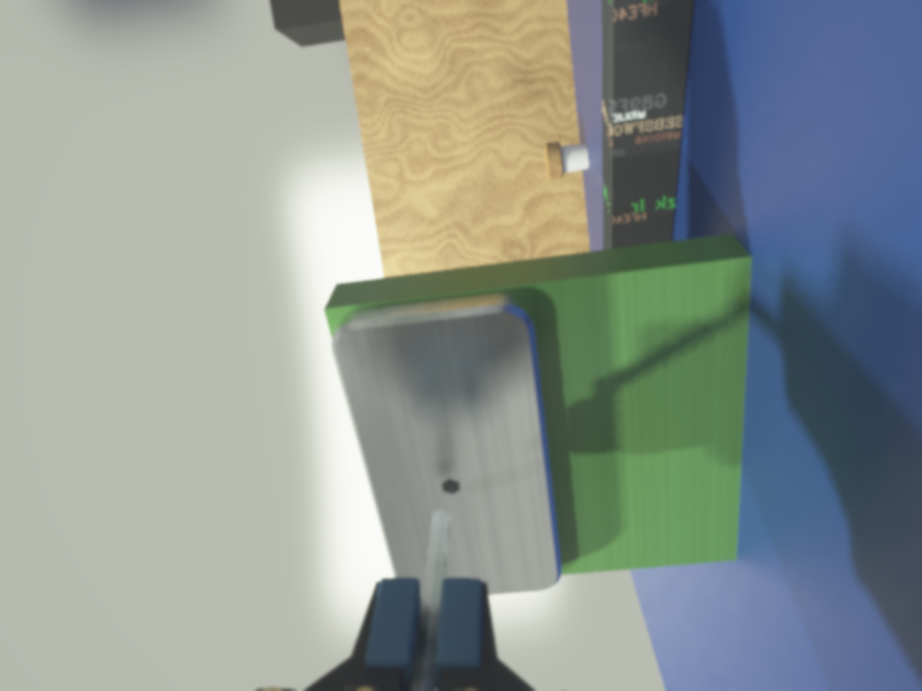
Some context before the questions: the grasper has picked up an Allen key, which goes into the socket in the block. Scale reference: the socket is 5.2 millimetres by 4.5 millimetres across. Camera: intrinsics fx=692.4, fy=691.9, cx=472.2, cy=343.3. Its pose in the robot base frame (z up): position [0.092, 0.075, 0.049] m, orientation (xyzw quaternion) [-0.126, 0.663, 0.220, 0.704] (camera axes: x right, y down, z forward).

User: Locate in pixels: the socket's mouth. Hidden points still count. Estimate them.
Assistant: (451, 486)
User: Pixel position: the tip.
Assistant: (441, 516)
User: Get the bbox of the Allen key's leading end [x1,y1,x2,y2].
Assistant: [432, 508, 450, 524]
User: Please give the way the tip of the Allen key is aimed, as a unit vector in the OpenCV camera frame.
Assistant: [0.02, -0.34, 0.94]
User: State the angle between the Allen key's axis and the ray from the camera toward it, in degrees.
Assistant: 34
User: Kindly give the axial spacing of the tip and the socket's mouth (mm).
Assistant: 9
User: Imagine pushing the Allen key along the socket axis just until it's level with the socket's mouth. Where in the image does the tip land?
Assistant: (443, 492)
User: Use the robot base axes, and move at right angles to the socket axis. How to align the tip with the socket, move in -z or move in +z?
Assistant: -z
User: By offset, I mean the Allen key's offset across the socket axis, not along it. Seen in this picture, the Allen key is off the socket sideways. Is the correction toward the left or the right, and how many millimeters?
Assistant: Toward the right, 2 mm
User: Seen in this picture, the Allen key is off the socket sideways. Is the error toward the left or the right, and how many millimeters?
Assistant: Toward the left, 2 mm
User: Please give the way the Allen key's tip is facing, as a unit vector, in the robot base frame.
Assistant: [0.99, 0.15, 0.03]
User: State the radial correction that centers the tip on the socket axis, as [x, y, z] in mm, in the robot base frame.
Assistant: [0.0, -1.7, -2.2]
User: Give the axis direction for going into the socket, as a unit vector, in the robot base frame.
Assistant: [1.00, 0.00, 0.00]
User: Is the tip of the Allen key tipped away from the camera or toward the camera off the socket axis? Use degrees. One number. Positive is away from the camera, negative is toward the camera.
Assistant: 9
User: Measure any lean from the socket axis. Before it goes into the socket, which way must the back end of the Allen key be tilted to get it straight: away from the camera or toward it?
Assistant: The back end must be tilted 9° away from the camera.
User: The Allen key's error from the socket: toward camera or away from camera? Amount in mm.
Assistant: Away from camera, 2 mm.
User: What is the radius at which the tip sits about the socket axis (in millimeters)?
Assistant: 3
